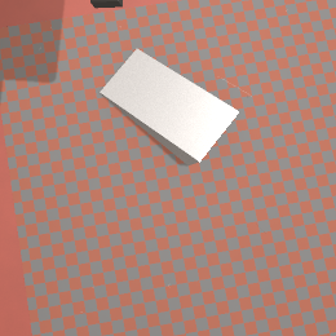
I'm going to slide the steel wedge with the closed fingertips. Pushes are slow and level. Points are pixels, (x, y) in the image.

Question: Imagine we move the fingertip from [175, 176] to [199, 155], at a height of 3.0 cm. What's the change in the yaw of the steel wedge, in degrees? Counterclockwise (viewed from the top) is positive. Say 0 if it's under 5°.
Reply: 12
